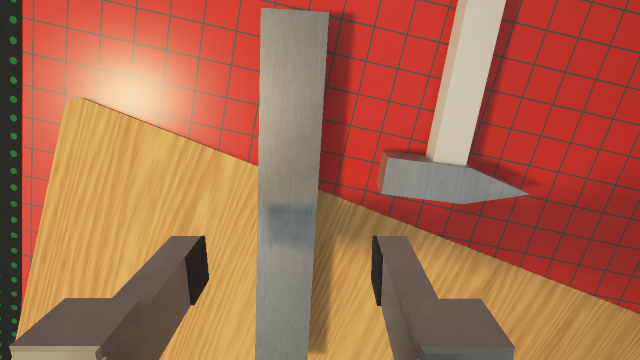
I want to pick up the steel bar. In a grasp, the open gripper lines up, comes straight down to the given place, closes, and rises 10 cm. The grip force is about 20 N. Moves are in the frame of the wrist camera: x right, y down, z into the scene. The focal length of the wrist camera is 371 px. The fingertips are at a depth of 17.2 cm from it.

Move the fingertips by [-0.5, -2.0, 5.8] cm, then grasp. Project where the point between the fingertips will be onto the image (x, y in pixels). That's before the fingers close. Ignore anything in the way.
[289, 205]

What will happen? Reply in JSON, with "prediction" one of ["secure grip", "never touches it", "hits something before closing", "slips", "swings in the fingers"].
{"prediction": "secure grip"}

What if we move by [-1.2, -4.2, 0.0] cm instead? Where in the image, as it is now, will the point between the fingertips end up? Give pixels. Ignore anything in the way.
[262, 167]

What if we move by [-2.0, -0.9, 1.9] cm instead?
[253, 231]
